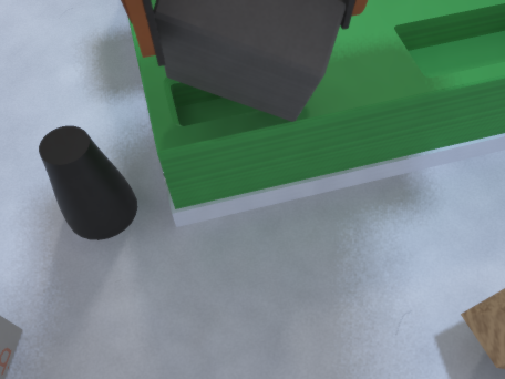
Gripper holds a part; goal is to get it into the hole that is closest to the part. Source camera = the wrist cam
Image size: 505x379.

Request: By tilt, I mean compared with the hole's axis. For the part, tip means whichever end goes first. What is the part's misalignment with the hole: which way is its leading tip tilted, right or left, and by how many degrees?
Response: Left, 6 degrees
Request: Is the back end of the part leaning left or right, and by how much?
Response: Right, 6°
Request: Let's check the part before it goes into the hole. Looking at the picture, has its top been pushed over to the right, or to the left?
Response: Right
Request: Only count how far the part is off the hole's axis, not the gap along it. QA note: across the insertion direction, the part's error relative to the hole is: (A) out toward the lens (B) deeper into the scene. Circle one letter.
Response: A
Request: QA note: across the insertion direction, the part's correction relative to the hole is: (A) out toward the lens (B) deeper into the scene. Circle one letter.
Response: B
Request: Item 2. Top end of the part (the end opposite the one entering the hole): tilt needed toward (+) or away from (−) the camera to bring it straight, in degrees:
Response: -28°
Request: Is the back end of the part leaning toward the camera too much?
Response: Yes
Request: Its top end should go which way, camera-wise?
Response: Away from the camera.
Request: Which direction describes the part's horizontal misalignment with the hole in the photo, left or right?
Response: Right
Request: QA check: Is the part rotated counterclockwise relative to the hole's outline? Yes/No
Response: No
